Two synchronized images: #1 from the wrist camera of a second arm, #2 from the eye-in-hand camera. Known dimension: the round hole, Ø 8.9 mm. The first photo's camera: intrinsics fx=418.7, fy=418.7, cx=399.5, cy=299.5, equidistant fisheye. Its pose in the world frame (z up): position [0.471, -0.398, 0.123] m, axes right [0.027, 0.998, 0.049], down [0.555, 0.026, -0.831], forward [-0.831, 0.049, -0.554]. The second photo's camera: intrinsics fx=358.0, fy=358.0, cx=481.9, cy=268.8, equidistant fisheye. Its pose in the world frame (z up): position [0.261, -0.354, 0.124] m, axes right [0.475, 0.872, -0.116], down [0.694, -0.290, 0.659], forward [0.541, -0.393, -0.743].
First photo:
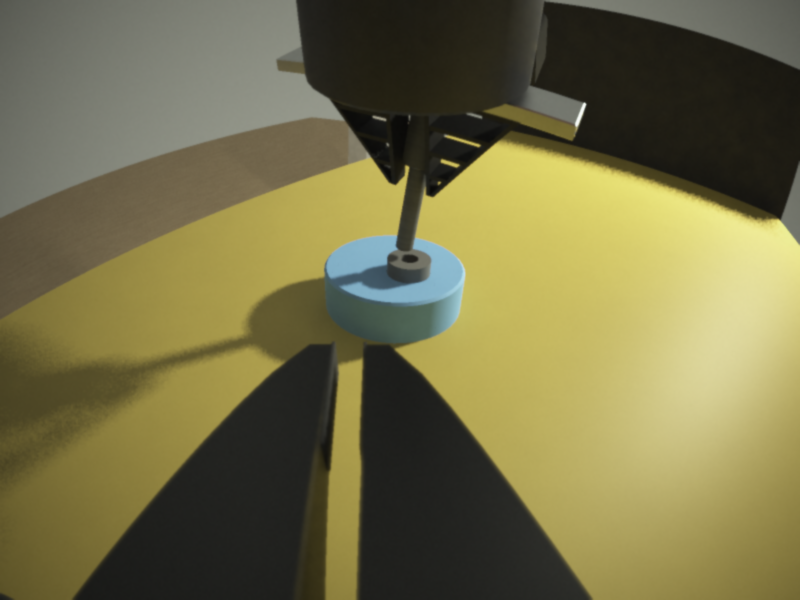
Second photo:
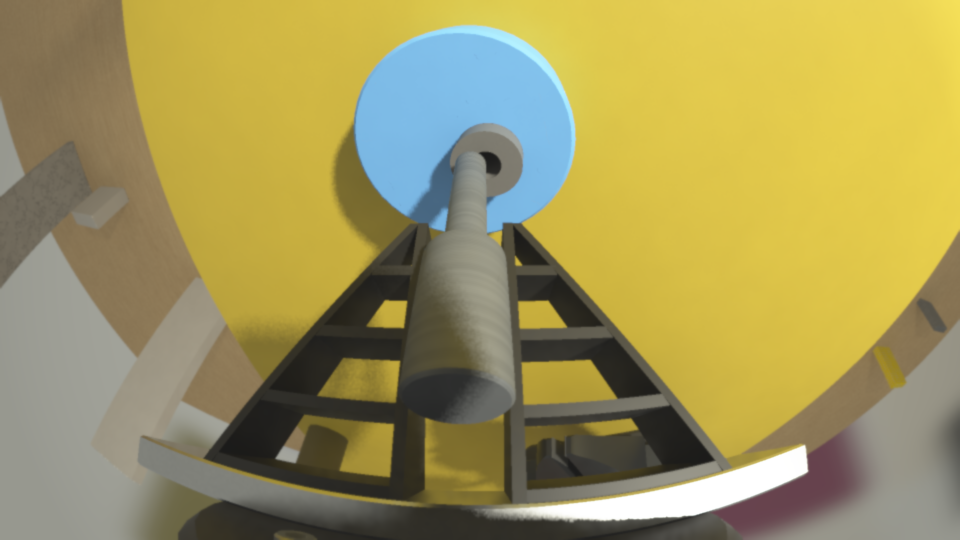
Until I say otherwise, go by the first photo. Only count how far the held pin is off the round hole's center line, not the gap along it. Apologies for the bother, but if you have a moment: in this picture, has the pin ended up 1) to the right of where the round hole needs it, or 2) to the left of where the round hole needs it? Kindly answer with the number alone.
2
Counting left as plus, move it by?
-3 mm
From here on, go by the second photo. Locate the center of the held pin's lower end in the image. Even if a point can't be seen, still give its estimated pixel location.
[470, 164]
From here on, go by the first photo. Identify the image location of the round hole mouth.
[409, 258]
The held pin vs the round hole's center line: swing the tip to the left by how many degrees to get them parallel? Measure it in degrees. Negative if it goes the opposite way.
-6
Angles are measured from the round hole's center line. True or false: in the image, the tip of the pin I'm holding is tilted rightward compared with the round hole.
False
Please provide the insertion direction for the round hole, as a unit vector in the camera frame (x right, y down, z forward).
[-0.05, 0.83, 0.55]
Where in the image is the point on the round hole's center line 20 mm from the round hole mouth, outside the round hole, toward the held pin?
[412, 219]
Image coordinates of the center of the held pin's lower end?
[404, 247]
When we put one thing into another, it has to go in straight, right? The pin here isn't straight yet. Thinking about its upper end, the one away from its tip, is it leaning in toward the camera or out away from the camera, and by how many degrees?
In toward the camera, 2 degrees.
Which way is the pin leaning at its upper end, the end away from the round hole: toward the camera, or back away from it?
Toward the camera
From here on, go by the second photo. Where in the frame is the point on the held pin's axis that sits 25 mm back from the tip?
[467, 212]
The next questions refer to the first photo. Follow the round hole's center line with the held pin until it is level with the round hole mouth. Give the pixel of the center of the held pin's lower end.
[403, 254]
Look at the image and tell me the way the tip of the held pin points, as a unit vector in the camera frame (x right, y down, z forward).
[-0.15, 0.79, 0.59]
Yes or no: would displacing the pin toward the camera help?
Yes
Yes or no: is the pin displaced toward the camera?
No
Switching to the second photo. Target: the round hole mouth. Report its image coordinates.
[486, 165]
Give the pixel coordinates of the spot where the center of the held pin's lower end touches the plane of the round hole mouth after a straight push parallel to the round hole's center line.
[472, 158]
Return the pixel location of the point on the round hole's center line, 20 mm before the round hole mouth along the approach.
[477, 199]
